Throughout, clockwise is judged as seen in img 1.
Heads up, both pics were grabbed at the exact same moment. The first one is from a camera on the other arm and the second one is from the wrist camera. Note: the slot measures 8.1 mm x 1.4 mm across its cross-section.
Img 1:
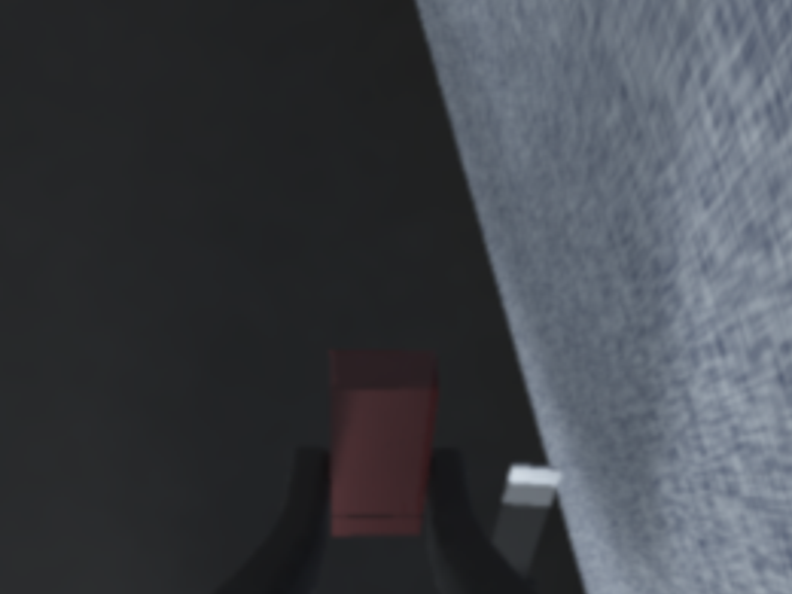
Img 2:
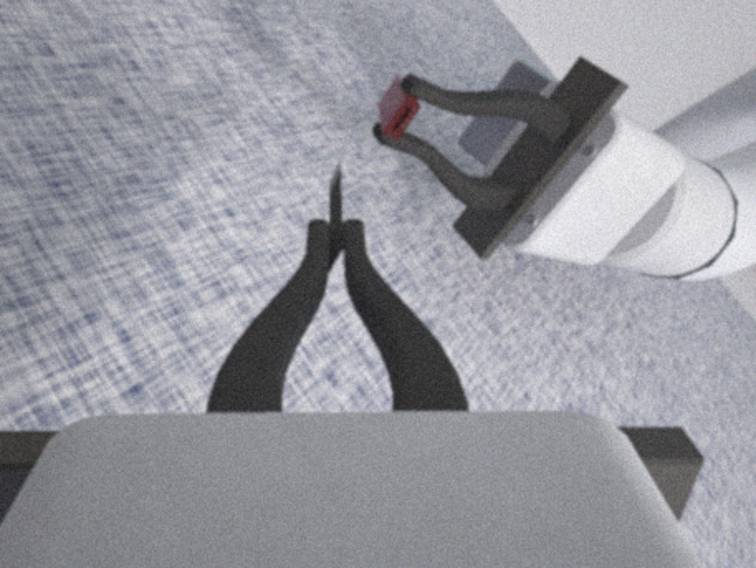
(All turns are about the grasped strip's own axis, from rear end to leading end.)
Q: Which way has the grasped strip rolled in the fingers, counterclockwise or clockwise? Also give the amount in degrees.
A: Counterclockwise, 27°
